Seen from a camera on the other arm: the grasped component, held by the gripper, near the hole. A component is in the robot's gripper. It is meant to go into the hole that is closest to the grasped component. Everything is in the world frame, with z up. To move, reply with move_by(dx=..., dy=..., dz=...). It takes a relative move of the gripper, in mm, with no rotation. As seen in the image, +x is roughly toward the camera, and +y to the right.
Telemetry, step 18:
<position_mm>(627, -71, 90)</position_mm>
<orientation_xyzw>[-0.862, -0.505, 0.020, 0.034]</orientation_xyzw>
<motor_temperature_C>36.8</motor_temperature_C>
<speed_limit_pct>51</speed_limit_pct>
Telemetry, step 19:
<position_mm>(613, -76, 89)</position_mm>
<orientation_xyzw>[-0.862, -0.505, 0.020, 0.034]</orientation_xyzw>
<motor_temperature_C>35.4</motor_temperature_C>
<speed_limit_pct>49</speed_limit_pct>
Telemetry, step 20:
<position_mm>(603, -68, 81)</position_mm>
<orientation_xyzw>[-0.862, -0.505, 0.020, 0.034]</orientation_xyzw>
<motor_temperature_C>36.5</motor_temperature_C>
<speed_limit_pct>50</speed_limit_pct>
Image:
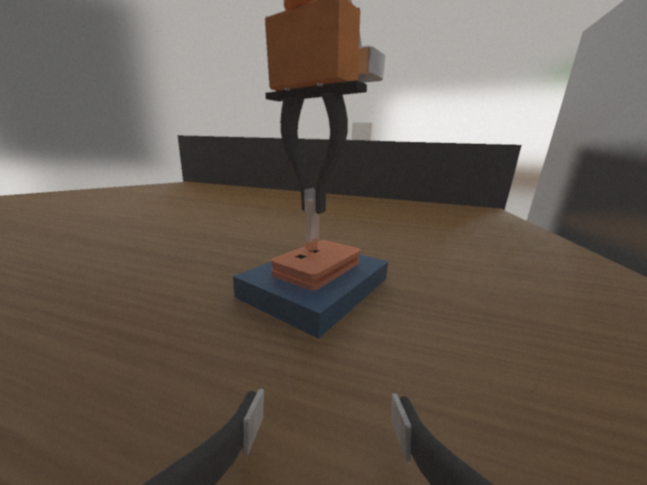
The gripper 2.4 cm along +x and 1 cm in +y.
move_by(dx=24, dy=10, dz=0)
